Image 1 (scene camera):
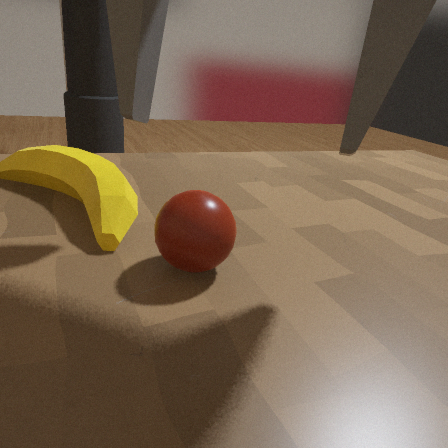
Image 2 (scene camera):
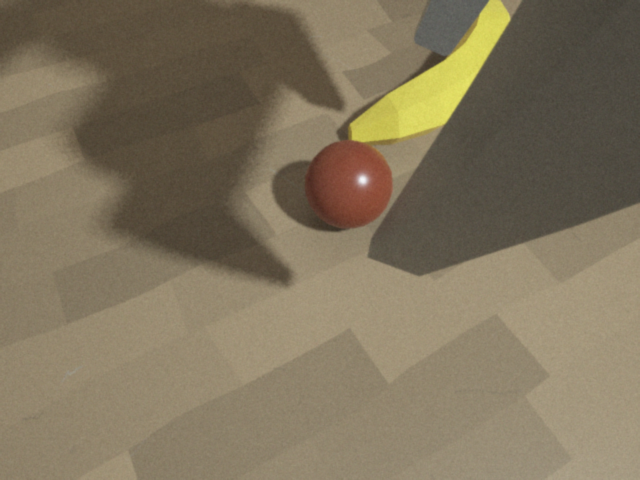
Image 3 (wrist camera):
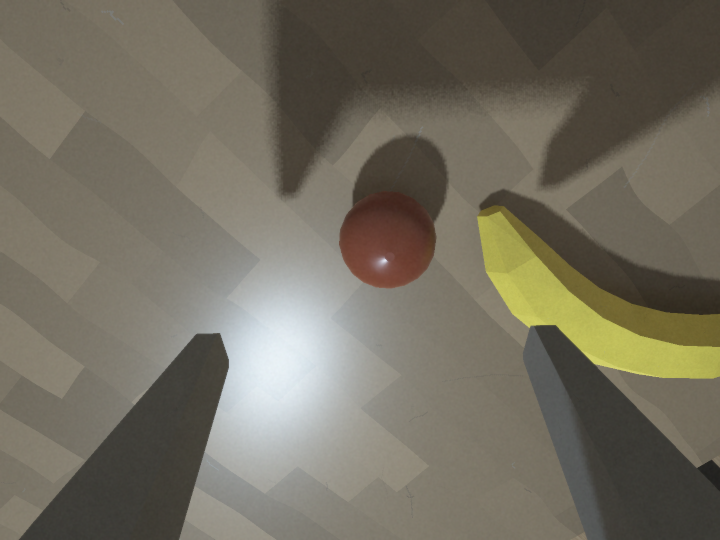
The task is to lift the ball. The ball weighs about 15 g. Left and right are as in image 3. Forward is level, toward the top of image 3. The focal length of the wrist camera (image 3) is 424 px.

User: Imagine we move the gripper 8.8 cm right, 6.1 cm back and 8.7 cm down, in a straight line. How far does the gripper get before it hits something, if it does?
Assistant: About 4.9 cm

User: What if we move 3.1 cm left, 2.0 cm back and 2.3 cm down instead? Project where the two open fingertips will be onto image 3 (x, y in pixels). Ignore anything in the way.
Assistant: [167, 359] and [412, 353]

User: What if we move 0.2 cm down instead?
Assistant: [226, 343] and [524, 336]
